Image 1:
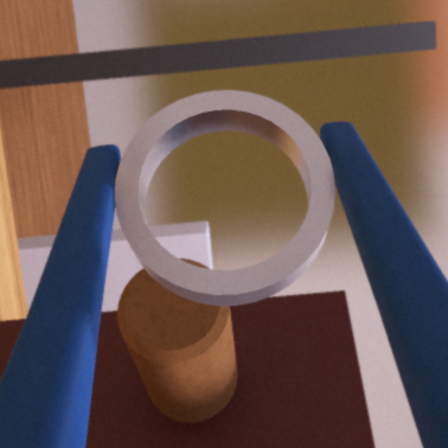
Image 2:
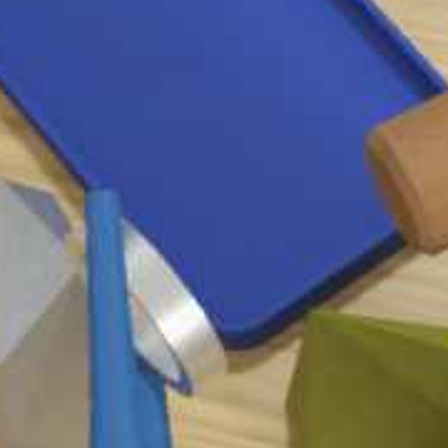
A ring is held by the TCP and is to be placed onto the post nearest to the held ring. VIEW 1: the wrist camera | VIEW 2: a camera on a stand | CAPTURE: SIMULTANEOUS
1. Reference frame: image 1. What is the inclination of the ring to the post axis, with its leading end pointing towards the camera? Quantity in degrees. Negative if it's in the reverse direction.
-12.0
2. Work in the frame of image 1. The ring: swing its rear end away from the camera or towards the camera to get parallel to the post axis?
Away
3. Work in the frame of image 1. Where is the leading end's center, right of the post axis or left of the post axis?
Right
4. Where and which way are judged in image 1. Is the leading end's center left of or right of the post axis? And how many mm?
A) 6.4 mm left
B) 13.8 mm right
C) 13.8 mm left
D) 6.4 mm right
B
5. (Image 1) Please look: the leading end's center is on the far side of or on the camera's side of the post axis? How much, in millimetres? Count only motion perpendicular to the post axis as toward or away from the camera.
Camera's side, 5.6 mm
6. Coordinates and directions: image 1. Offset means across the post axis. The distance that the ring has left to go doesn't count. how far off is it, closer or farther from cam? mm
closer, 5.6 mm
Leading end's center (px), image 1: (226, 203)
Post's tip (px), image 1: (172, 304)
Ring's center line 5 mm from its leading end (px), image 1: (225, 191)
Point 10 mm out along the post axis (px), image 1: (166, 284)
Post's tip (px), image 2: (392, 197)
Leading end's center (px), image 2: (163, 290)
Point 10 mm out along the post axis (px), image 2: (343, 222)
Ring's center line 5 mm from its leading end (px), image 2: (140, 308)
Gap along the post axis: 45.4 mm
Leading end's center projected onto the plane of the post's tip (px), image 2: (397, 174)
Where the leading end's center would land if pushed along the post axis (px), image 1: (237, 314)
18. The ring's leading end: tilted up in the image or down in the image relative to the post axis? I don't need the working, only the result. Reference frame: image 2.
Up
